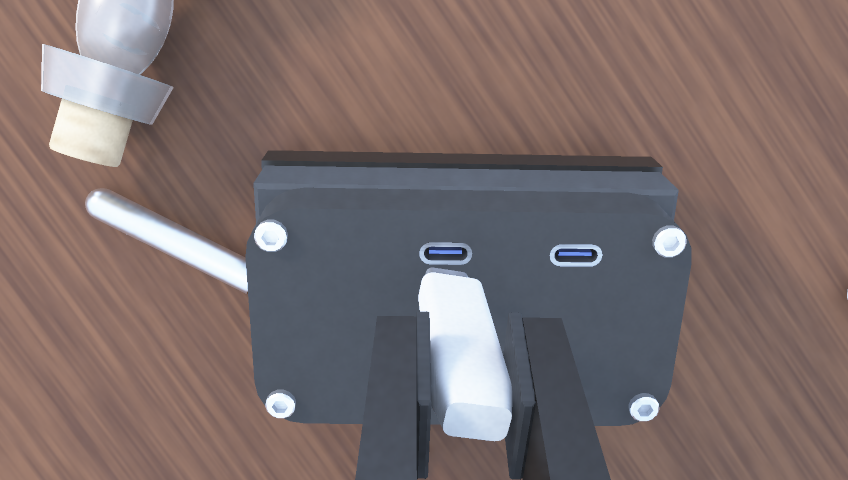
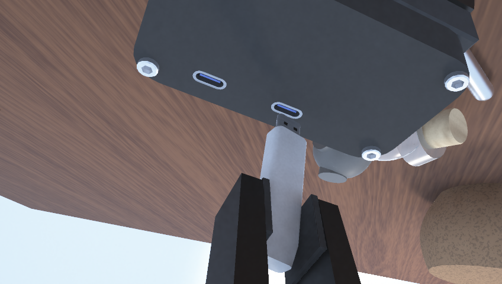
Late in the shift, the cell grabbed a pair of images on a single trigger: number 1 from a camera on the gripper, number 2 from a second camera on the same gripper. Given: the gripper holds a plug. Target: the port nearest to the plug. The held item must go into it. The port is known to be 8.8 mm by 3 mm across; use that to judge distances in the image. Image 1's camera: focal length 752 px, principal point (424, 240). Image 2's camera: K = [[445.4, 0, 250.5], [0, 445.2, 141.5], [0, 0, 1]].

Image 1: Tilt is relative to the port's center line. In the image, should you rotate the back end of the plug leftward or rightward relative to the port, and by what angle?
Leftward, 2°

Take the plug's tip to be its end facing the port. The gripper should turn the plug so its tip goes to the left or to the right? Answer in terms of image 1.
So the tip goes to the right.

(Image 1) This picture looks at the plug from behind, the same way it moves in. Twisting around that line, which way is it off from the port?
Clockwise.

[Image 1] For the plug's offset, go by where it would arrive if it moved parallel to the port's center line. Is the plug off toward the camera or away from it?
away

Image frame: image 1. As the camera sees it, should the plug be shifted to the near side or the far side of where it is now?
the near side

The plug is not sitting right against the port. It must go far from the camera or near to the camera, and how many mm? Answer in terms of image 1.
Near to the camera, by 2.1 mm.

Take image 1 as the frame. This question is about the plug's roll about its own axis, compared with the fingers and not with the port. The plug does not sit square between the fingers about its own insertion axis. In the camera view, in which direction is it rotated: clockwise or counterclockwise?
Clockwise
